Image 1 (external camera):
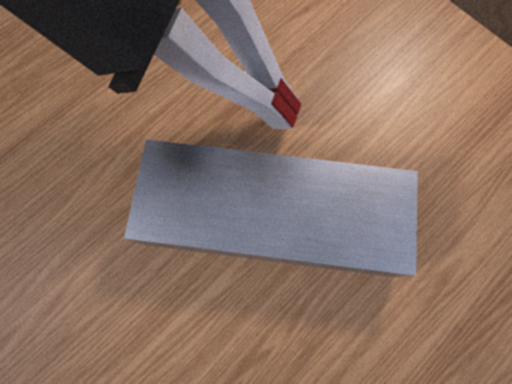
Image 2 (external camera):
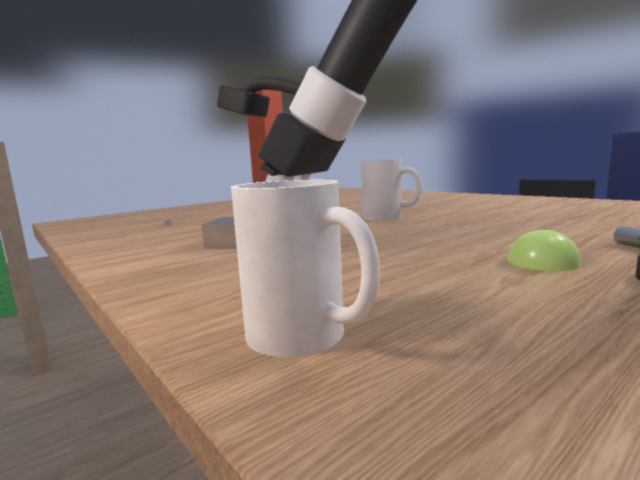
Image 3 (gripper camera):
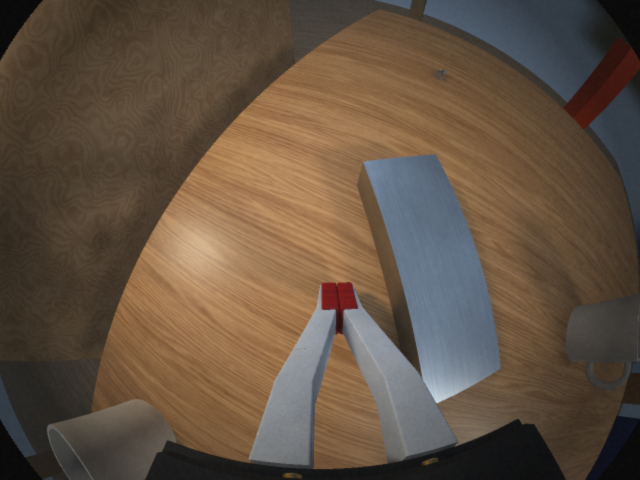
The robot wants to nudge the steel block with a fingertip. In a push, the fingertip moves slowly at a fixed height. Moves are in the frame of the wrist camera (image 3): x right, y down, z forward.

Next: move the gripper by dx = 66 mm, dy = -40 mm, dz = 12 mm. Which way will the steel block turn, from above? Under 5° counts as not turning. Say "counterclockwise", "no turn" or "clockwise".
clockwise

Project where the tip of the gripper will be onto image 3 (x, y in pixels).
(421, 235)

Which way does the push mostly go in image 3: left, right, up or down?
right

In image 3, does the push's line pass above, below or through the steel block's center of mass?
Above it
